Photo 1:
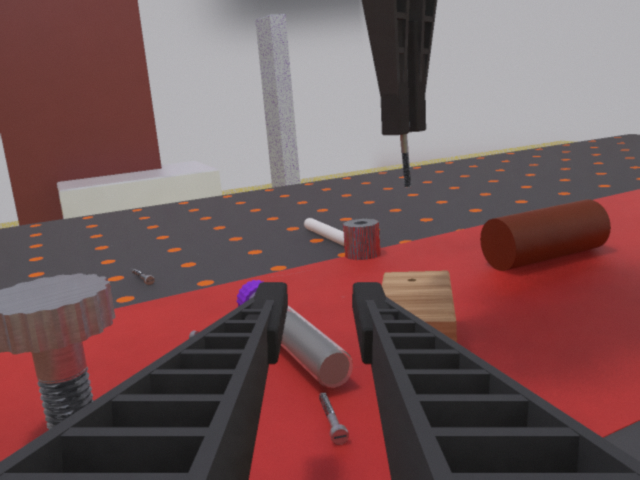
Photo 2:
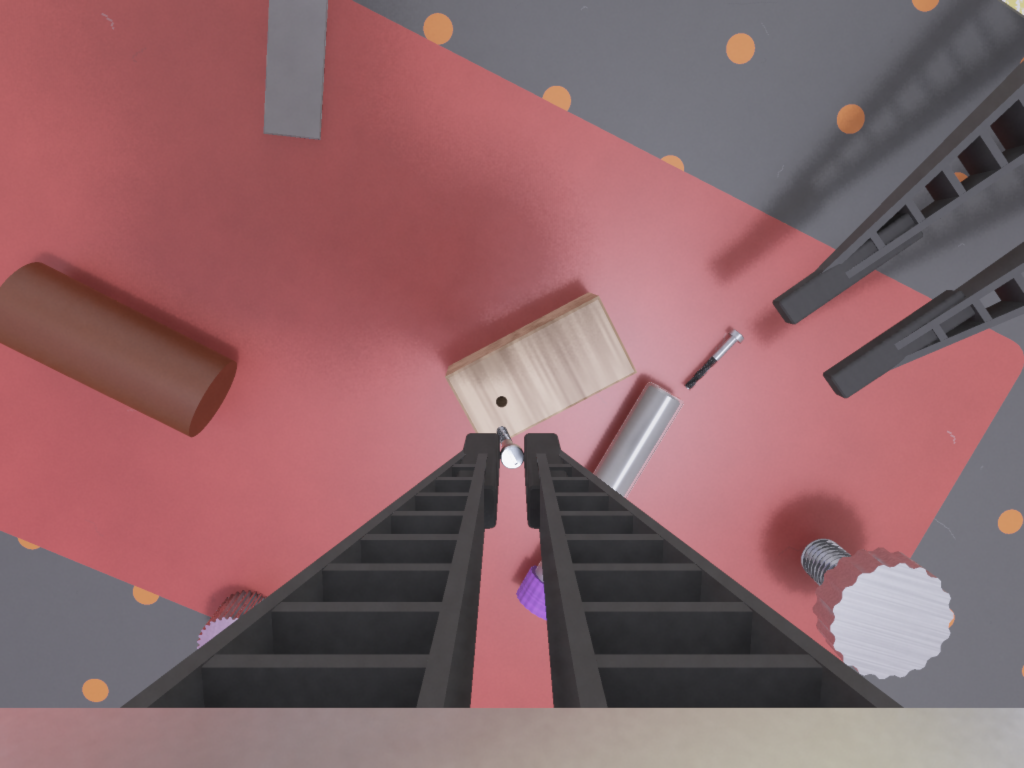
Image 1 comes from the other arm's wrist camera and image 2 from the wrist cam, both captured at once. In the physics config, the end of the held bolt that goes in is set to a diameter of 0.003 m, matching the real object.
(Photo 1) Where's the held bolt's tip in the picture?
(408,186)
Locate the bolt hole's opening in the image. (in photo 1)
(411,280)
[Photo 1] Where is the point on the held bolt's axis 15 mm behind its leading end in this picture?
(404,149)
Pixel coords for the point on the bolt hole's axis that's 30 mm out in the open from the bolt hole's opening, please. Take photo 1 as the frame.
(408,208)
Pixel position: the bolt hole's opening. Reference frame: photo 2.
(501,401)
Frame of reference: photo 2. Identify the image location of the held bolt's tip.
(501,431)
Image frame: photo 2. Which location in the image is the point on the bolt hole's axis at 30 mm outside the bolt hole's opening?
(503,422)
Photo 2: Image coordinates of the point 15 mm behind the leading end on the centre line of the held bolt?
(507,445)
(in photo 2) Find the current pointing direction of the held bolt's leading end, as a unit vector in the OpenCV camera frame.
[-0.11, -0.17, 0.98]
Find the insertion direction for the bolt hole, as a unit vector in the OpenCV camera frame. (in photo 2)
[-0.03, -0.17, 0.98]
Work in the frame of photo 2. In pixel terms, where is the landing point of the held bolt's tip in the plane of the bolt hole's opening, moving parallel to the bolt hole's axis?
(499,402)
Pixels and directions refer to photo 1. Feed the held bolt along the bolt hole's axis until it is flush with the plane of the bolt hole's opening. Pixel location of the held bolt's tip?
(412,279)
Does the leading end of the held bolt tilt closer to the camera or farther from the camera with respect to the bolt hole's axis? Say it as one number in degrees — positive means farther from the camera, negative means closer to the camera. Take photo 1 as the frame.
4
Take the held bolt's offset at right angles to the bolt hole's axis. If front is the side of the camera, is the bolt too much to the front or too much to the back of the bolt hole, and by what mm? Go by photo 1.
Too much to the back, 0.8 mm.
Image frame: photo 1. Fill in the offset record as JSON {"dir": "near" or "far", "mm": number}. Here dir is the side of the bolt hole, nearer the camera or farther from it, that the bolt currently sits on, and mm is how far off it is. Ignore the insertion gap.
{"dir": "far", "mm": 0.8}
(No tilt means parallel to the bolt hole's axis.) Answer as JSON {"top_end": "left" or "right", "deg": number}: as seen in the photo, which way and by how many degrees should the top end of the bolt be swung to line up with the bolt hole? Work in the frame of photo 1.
{"top_end": "right", "deg": 2}
